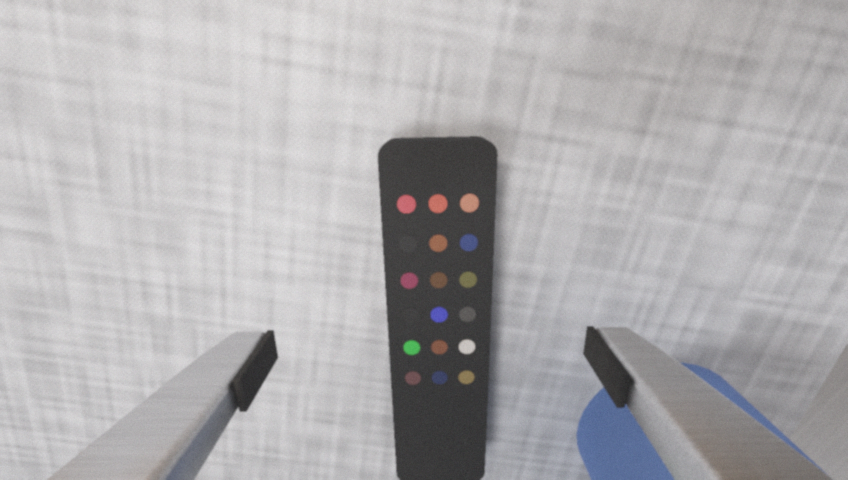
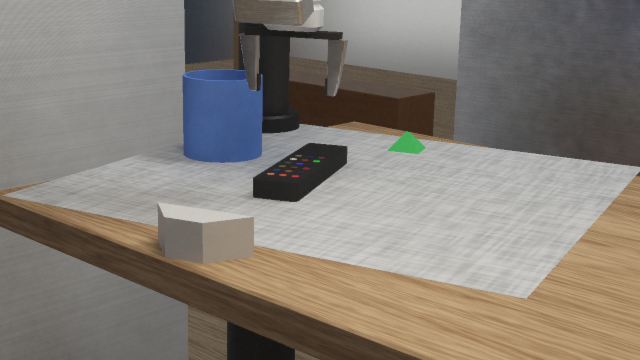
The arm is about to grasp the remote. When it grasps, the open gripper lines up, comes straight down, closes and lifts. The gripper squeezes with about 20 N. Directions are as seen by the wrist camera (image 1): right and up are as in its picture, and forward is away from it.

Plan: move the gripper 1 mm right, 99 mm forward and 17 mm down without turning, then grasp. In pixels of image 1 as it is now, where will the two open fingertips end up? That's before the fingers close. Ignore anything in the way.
(360, 322) and (498, 321)

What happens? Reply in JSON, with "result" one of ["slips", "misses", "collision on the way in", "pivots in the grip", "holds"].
{"result": "holds"}

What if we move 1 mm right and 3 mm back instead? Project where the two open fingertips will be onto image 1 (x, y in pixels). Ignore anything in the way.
(279, 346) and (596, 343)

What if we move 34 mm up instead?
(276, 181) and (584, 176)
